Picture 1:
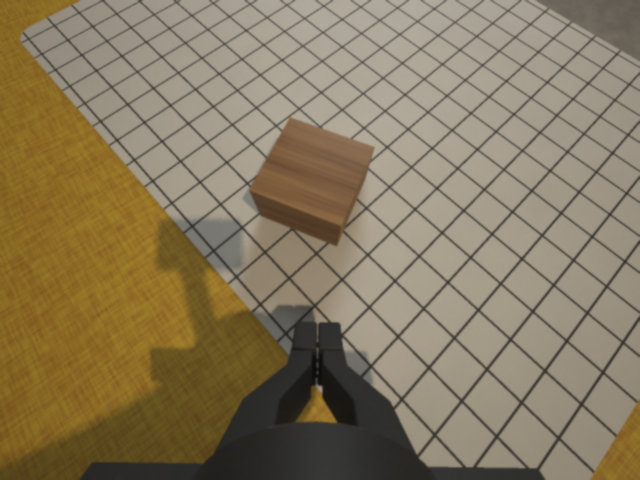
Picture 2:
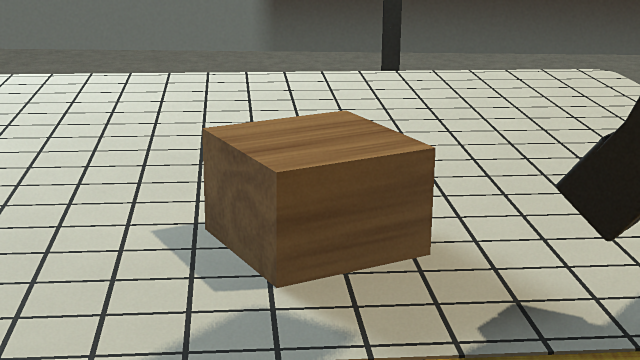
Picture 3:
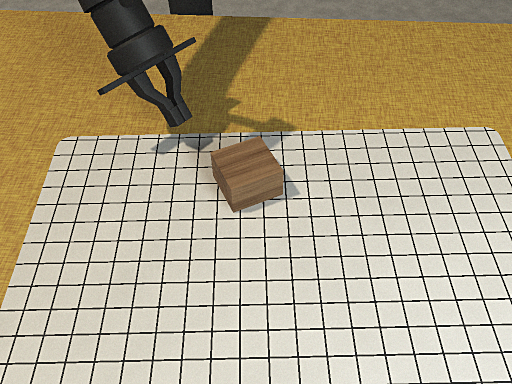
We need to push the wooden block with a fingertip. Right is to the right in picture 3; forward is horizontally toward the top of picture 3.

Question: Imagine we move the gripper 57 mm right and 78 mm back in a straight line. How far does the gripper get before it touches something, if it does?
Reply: About 58 mm
